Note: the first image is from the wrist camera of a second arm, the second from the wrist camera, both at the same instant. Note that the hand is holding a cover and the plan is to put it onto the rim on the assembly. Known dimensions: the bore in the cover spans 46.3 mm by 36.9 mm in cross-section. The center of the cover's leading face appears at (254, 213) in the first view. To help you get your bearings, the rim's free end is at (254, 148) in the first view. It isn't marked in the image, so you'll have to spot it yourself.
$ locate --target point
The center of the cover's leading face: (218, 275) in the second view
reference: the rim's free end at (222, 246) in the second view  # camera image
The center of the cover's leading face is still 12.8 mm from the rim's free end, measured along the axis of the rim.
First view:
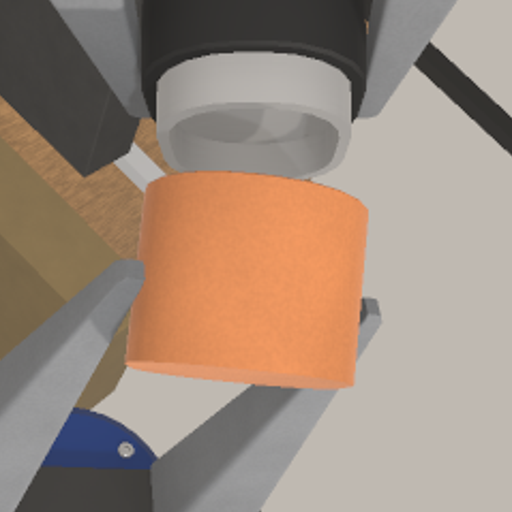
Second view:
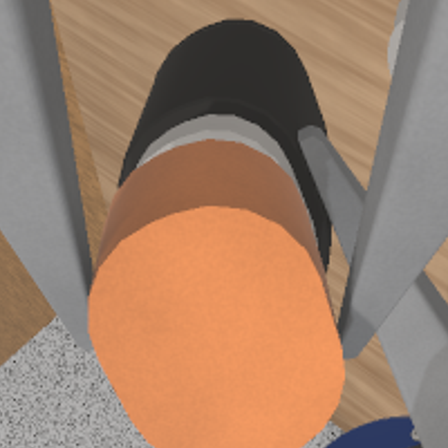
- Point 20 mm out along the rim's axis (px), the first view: (254, 250)
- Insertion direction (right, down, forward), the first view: [0.00, -1.00, 0.10]
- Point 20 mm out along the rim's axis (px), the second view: (215, 293)
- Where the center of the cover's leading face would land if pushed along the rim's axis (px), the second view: (222, 246)
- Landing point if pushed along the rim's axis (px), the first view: (253, 148)
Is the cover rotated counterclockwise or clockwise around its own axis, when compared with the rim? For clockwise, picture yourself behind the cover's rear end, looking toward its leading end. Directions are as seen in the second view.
Clockwise
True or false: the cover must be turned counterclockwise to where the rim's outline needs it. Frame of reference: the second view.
True
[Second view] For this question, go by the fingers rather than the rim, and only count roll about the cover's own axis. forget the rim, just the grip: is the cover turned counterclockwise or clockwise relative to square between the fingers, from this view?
counterclockwise
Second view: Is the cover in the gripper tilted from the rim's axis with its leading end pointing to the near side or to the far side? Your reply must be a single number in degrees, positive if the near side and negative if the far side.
-3
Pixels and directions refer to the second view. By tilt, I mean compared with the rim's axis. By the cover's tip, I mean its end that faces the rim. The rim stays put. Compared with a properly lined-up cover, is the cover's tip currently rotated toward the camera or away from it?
The tip is rotated 3° away from the camera.
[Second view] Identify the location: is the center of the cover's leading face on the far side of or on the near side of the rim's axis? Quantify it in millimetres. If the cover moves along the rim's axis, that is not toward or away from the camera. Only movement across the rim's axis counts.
0.0 mm
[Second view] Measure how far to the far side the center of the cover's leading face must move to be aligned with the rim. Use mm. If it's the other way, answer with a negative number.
0.0
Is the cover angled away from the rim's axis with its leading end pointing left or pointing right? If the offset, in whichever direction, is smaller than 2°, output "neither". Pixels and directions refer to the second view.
Left
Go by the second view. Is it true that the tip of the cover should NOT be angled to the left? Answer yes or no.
yes
